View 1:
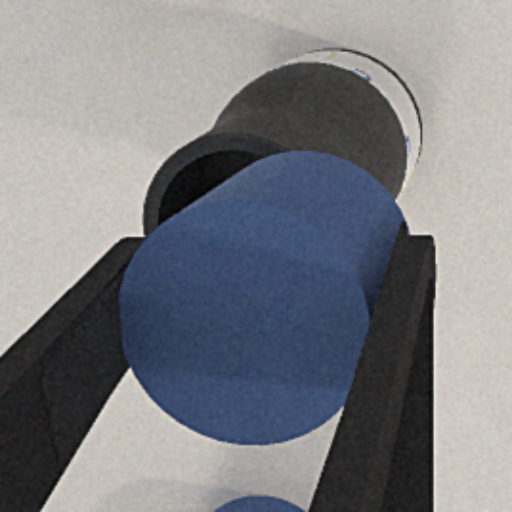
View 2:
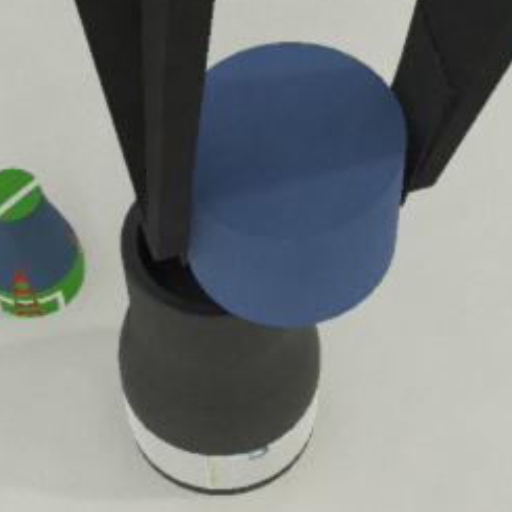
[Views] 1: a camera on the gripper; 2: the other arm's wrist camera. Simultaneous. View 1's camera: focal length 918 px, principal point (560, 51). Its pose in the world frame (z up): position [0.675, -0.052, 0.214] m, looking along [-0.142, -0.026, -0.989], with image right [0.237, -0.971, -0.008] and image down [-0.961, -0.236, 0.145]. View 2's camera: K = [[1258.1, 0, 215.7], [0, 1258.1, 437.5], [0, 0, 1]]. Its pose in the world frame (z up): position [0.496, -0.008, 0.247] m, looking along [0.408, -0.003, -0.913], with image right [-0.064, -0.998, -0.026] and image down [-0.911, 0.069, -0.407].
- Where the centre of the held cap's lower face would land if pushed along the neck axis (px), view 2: (290, 238)
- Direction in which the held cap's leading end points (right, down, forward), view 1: [0.06, -0.14, 0.99]
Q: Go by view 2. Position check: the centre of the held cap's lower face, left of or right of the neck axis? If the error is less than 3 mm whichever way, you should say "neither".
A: Right
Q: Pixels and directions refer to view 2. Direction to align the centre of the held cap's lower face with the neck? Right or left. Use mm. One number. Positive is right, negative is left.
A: -13
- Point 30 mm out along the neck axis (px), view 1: (155, 301)
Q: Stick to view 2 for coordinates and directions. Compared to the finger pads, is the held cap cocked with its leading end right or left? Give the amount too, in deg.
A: 4° right
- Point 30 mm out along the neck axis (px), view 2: (208, 124)
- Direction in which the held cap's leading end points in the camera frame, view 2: [0.08, 0.39, 0.92]
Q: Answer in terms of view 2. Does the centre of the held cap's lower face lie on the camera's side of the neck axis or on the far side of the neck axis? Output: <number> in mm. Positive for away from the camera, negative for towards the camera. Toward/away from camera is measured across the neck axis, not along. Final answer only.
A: 0
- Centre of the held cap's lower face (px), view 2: (290, 234)
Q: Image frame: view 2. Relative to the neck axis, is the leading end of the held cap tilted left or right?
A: Right
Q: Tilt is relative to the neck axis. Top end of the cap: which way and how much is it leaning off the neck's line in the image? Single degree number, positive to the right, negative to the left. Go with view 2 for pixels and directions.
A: -3°
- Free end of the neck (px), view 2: (213, 237)
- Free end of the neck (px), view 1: (236, 226)
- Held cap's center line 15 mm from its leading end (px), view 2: (288, 183)
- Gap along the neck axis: 1 mm
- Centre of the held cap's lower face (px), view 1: (308, 254)
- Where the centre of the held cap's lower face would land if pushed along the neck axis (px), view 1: (310, 251)
